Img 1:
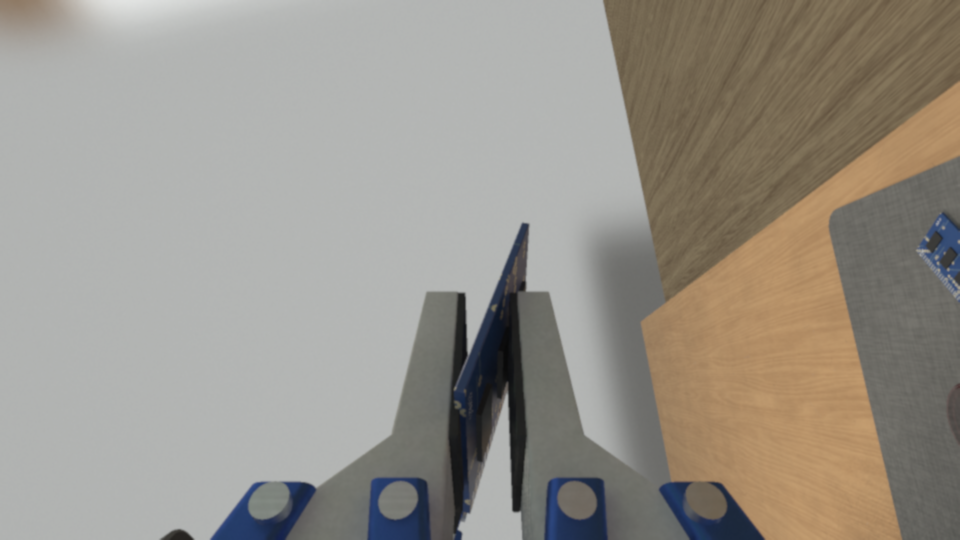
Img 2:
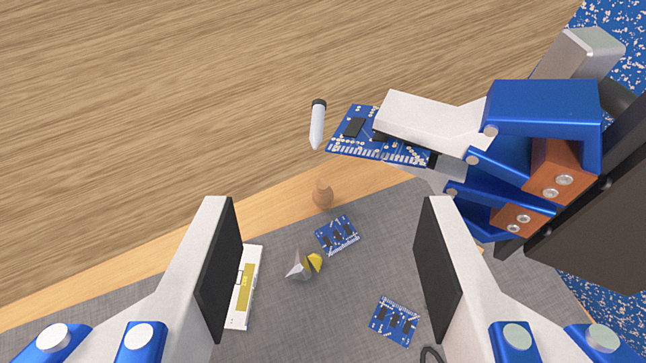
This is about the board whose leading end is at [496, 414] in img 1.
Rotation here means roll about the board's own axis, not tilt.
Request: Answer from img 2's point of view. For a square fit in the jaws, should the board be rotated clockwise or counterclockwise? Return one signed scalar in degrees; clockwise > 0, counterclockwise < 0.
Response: +15
